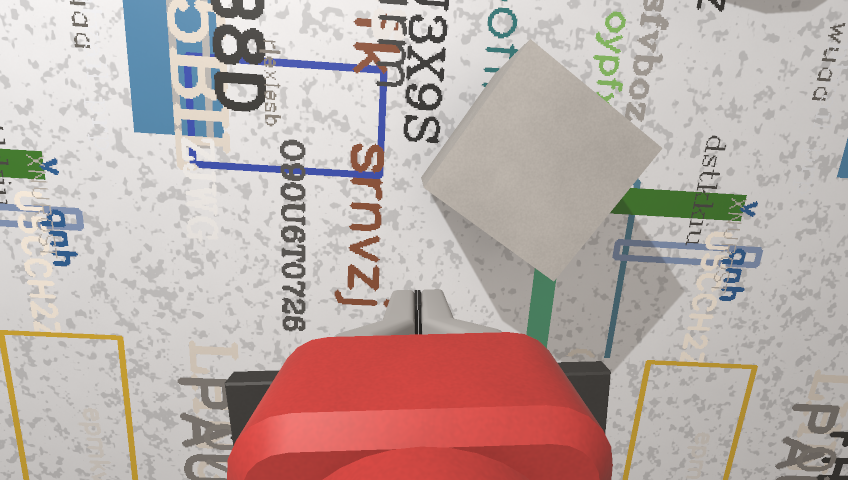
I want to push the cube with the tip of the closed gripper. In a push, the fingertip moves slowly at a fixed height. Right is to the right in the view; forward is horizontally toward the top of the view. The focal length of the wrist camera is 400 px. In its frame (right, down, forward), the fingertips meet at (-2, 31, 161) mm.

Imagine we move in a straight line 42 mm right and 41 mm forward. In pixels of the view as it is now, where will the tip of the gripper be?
(526, 214)

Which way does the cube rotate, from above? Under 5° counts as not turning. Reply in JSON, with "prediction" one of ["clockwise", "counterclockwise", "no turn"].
{"prediction": "counterclockwise"}

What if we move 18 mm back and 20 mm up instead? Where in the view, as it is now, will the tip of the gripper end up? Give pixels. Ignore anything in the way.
(419, 383)

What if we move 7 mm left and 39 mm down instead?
(403, 285)

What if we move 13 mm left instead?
(384, 316)

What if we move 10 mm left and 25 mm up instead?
(389, 345)
